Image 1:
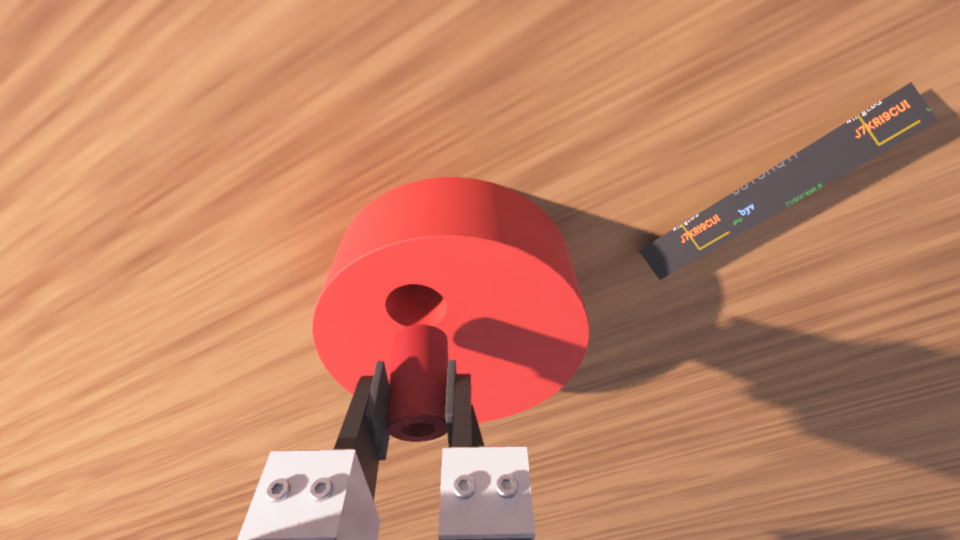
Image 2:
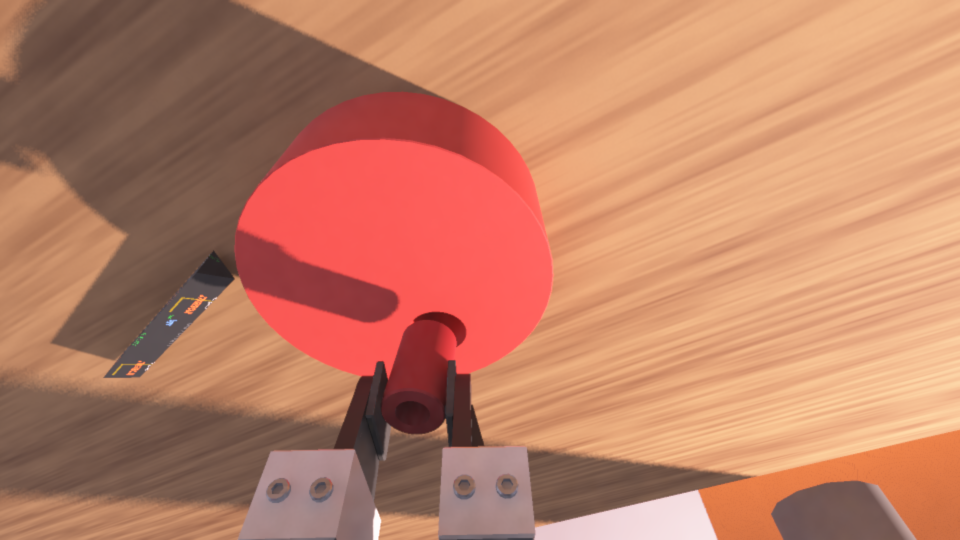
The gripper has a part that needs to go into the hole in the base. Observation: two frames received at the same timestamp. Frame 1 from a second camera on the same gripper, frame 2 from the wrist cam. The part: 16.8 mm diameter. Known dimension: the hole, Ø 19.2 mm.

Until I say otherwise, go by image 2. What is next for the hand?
Tilt the part's rear end 5° to the right and 8° further from the camera, pivoting on its tip. Move the part 2 mm to the right and 5 mm further from the camera. Then guide it straight in.
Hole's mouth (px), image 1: (416, 307)
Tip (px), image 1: (420, 340)
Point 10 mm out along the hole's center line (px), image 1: (412, 330)
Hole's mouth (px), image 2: (437, 332)
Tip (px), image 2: (429, 341)
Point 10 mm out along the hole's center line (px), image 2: (435, 355)
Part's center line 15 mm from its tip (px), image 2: (421, 376)
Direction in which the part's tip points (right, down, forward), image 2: [0.05, -0.50, 0.86]
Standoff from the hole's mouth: 9 mm
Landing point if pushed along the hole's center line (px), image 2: (431, 320)
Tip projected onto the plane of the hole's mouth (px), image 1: (422, 319)
